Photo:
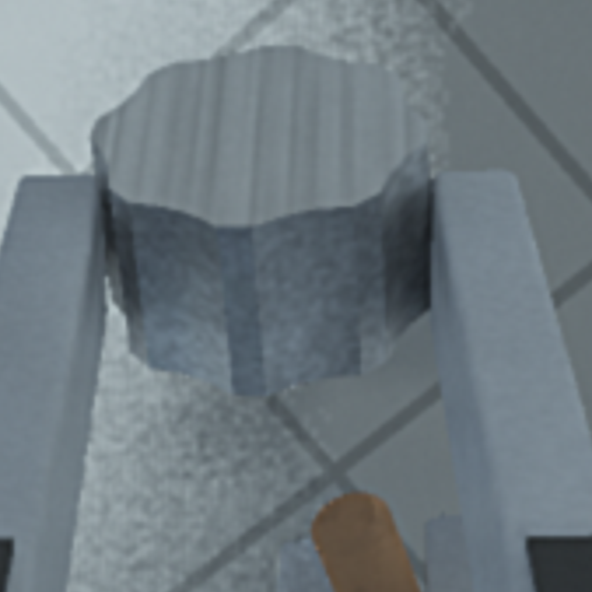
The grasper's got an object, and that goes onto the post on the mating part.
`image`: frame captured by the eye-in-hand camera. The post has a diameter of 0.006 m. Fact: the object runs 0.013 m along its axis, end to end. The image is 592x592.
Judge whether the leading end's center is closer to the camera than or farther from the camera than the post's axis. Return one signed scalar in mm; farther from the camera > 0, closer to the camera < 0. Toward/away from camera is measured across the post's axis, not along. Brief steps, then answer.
Leading end at (271, 297), post at (347, 516)
Gap along the axis ≈ 19.3 mm
Pushed straight on, it lands at (346, 484)
Its miss has a component of 30.3 px farther from the camera
Scale that way ≈ 10.13 px/mm
Offset = 30.3 / 10.13 = 3.0 mm
Answer: 3.0

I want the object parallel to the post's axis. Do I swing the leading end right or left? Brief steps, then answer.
Leading end at (271, 297)
10 mm back along its center line: (261, 172)
If it were straight, that would be at (228, 188)
The difference has a component of 36.9 px right
At about 15.55 px/mm, that's 36.9 / 15.55 = 2.4 mm
Its rear end leans asin(2.4 / 10) = 14° that way, so its leading end points left
Answer: Right

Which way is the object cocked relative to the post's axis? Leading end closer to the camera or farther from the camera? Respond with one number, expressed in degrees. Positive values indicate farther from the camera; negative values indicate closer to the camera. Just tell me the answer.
-4

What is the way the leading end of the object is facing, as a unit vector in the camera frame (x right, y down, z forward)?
[0.08, 0.81, 0.58]

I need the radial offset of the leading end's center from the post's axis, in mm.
3.1
